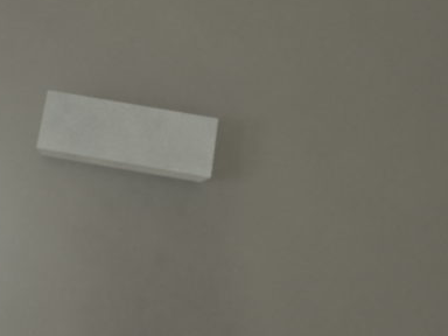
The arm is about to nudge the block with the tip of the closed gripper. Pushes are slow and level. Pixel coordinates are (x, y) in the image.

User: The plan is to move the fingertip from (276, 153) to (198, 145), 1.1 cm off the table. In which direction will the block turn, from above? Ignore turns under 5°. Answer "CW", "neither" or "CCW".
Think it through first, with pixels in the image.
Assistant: In the image, it goes mostly left.
The center of mass is at (126, 137).
The push's line passes through the center of mass.
Pushing left, through the center of mass, slides it with almost no turn.
Answer: neither
